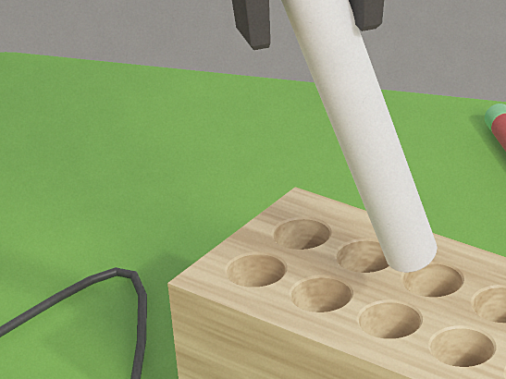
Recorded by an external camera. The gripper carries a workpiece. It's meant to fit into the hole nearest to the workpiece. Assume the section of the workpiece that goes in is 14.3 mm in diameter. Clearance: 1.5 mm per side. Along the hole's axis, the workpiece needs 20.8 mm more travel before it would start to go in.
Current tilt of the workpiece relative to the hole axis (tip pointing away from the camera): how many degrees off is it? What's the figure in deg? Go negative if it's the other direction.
13

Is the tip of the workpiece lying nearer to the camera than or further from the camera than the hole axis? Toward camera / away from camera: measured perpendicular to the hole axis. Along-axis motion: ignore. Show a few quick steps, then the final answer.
Tip at (412, 254), hole at (389, 318)
Gap along the axis ≈ 20.8 mm
Pushed straight in, it lands at (411, 316)
Its miss has a component of 2.5 px further from the camera
Scale that way ≈ 2.11 px/mm
Offset = 2.5 / 2.11 = 1.2 mm
So: further

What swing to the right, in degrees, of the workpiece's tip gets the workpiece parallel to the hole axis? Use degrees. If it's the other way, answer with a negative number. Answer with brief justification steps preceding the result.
Tip at (412, 254)
50 mm back along its center line: (361, 120)
If it were straight, that would be at (413, 89)
The difference has a component of 52.3 px to the left
At about 4.01 px/mm, that's 52.3 / 4.01 = 13.0 mm
Its top leans asin(13.0 / 50) = 15° that way, so its tip points to the right
So: -15

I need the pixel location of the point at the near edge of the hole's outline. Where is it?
(389, 337)

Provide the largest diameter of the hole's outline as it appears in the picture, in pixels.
62 px

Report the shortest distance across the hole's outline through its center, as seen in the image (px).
36 px

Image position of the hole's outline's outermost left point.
(358, 318)

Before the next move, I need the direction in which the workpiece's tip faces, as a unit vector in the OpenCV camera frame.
[0.27, 0.65, 0.71]
